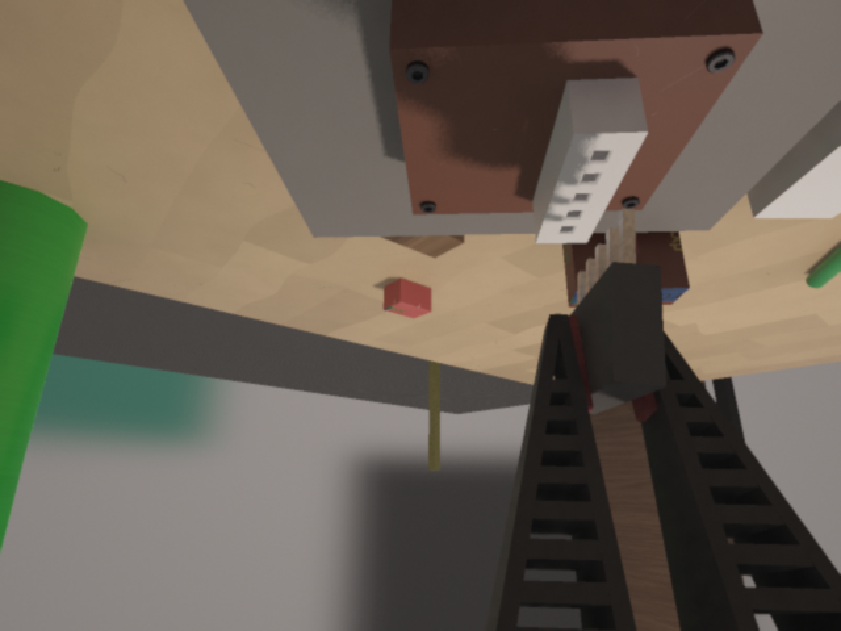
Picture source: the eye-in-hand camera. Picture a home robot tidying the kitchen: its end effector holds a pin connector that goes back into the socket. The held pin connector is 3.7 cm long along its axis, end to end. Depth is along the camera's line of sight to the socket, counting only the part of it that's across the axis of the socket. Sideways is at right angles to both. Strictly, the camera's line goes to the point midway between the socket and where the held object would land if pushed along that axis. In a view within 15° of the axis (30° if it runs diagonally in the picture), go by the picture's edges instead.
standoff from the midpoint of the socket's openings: 15.0 mm
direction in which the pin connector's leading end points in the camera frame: [0.12, -0.94, 0.31]
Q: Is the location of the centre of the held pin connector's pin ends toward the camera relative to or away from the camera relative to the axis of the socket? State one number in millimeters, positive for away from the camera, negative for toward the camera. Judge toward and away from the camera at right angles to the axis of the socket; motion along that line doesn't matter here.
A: -0.9
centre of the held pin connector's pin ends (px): (601, 246)
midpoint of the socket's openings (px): (581, 198)
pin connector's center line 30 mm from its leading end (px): (602, 368)
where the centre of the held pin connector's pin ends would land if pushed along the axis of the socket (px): (594, 193)
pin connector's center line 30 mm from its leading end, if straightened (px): (617, 368)
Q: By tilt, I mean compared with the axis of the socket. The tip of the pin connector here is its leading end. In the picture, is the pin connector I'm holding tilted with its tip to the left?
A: No
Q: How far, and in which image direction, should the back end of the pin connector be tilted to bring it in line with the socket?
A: 6° to the right
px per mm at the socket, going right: 4.2
